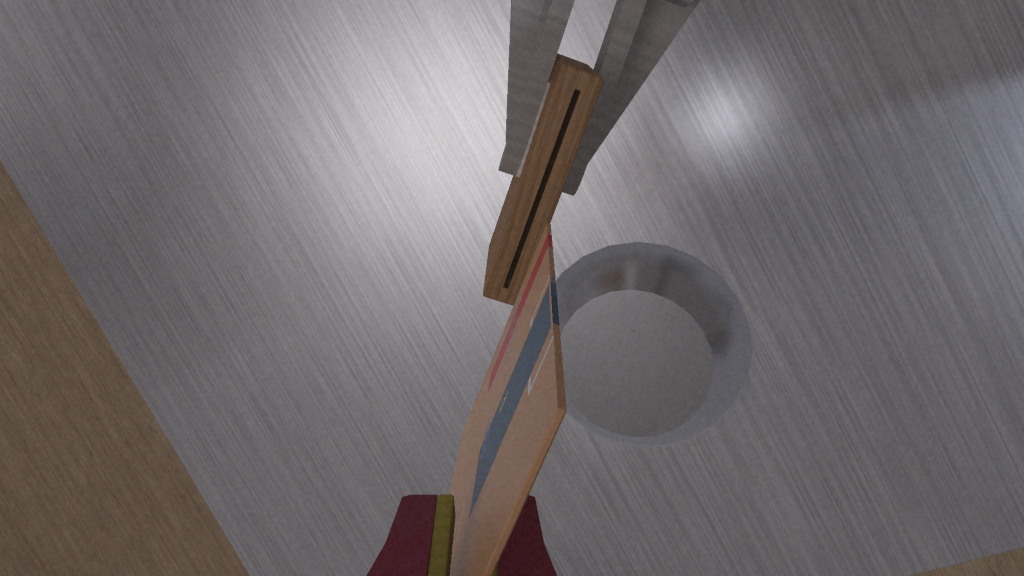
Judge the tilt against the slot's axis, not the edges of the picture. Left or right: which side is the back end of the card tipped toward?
Left

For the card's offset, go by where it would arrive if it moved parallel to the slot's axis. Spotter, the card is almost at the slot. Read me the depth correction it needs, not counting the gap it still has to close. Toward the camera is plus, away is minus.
+24 mm

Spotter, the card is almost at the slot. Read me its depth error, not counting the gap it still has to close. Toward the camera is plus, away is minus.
-24 mm

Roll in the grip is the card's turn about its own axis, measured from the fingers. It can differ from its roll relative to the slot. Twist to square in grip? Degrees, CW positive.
-21°

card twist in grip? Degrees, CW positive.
+21°

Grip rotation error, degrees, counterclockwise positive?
-21°

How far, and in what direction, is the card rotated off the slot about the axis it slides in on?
2 degrees clockwise

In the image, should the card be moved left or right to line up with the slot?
Right

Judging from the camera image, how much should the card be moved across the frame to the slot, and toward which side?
9 mm toward the right

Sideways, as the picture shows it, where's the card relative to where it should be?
Too far left

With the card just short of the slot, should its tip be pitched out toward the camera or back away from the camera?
Out toward the camera
